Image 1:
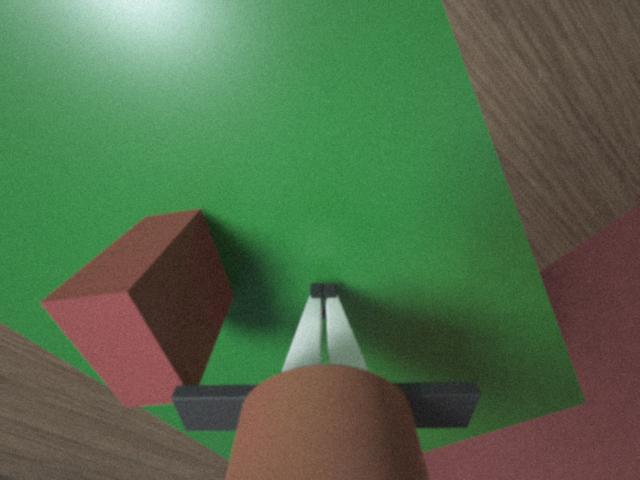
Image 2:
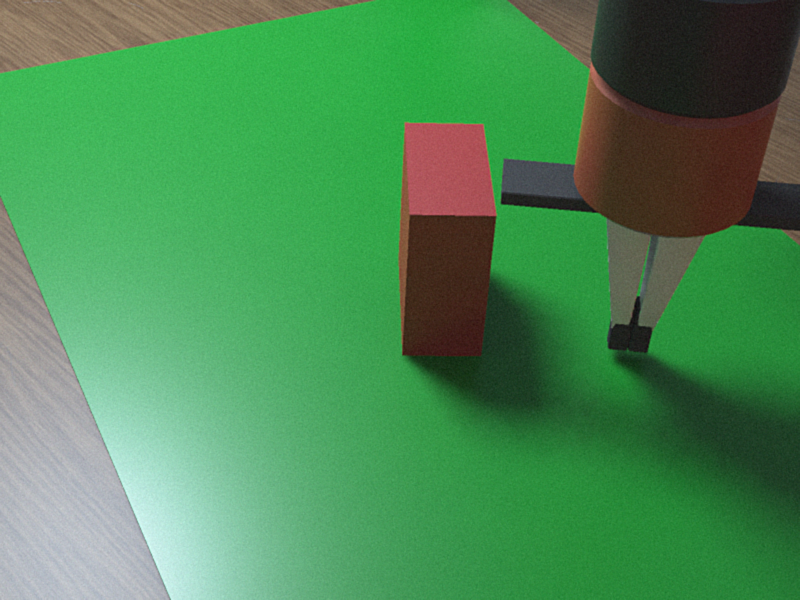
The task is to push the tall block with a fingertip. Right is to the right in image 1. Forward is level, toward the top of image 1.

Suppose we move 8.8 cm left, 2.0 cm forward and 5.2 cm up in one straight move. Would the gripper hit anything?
Yes

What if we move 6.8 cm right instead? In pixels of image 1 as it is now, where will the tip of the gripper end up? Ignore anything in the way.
(428, 287)

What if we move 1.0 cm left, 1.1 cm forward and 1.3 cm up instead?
(306, 287)
